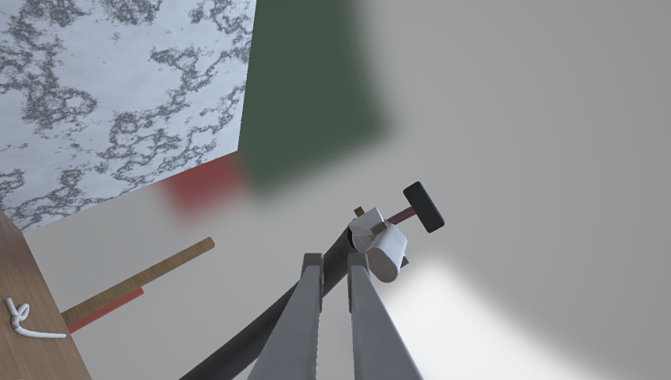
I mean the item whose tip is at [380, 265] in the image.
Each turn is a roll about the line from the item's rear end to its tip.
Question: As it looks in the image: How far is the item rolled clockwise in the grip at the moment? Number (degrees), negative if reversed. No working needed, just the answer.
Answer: -11
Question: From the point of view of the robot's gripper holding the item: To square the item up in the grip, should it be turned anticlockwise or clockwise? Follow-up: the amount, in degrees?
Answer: 11 deg anticlockwise
